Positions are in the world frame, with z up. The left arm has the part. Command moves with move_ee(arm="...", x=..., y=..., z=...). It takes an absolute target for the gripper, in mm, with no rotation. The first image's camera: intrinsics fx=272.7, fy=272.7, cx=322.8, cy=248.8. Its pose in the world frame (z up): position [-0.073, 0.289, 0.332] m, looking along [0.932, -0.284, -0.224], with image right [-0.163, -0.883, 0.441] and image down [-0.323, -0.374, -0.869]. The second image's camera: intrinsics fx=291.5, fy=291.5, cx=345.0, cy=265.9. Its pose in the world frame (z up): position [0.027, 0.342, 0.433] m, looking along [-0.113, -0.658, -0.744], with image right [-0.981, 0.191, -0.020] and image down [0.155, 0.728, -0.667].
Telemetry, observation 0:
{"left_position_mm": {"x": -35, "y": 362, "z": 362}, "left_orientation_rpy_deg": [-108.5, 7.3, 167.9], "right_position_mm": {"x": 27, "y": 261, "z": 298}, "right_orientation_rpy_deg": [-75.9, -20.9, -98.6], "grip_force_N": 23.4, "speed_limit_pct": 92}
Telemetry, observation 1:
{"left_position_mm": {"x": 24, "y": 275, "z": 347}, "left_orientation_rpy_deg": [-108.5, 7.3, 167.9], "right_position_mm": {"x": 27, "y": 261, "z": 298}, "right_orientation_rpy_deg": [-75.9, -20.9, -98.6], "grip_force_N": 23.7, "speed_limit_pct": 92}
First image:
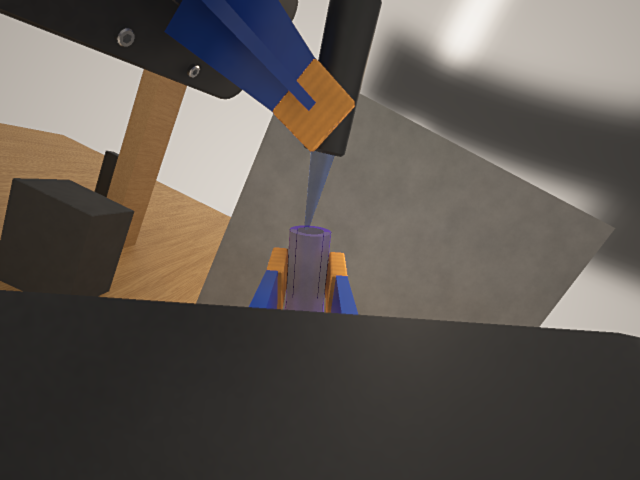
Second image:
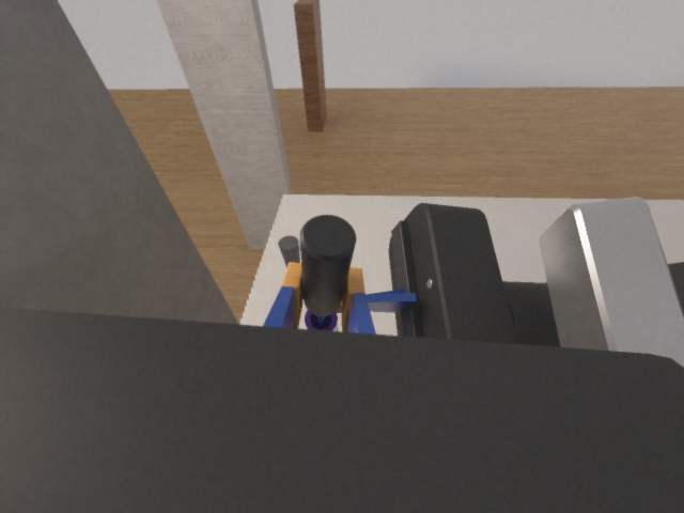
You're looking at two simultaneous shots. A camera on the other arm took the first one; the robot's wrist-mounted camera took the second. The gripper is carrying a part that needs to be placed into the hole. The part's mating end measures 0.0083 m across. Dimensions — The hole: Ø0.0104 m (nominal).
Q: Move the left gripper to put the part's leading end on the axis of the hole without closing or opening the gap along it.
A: move_ee(arm="left", x=24, y=273, z=348)
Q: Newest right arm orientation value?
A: [-75.9, -20.9, -98.6]
